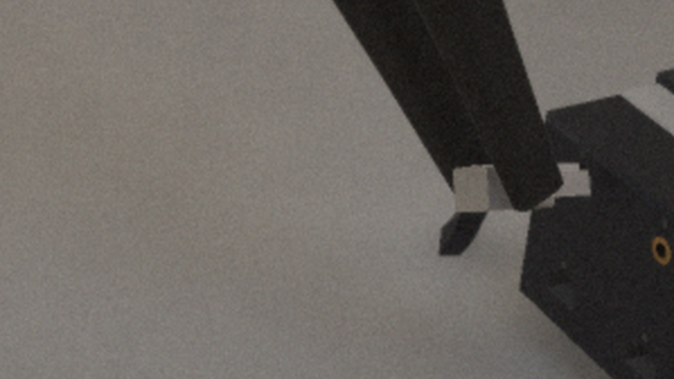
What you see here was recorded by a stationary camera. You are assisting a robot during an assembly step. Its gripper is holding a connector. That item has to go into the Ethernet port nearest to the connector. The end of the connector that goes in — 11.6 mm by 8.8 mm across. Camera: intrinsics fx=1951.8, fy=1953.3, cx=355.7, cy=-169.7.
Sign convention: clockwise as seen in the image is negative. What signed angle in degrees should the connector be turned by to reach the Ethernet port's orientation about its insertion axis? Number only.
-32
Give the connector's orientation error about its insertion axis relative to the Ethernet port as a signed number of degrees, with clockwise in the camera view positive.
-32°
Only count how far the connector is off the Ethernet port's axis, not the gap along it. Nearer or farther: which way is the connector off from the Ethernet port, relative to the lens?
Nearer
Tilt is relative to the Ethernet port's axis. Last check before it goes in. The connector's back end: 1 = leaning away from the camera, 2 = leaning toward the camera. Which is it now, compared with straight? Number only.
2
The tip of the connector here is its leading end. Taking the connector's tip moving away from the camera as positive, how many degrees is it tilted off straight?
11°
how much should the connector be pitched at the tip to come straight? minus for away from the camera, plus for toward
+11°
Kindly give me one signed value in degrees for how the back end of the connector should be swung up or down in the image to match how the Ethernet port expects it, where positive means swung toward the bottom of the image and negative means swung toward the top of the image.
+8°
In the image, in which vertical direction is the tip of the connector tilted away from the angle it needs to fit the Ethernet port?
Down
